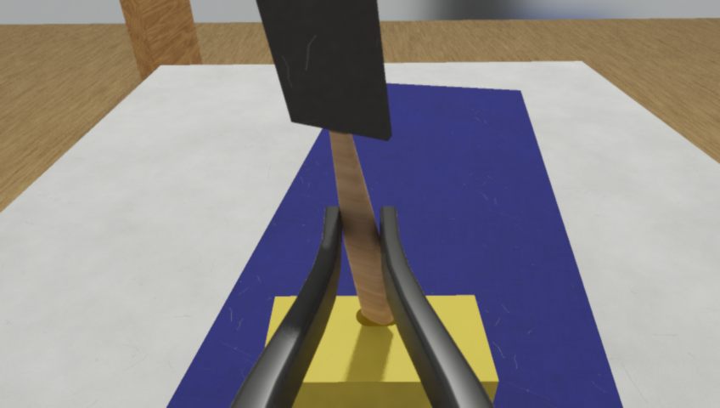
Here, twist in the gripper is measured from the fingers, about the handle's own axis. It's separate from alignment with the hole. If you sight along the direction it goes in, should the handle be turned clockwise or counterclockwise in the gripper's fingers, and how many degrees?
Counterclockwise, 27 degrees
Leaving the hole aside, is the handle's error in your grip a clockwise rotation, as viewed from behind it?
Yes
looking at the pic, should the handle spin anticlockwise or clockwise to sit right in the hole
anticlockwise
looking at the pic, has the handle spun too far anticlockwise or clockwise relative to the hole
clockwise
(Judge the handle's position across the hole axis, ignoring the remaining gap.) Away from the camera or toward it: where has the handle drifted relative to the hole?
Toward it
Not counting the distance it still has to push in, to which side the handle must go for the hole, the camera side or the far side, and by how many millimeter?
To the far side, 4.0 mm.
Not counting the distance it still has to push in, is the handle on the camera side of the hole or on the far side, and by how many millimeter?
On the camera side, 4.0 mm.
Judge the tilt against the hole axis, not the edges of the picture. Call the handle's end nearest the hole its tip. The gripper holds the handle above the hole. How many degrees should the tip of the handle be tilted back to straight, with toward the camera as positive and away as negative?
+11°
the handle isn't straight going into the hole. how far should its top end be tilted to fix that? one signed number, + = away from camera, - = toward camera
+11°
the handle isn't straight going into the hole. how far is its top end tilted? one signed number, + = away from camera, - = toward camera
-11°
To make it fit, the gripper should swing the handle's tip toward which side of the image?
Left
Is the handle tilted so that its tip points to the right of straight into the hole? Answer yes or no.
yes
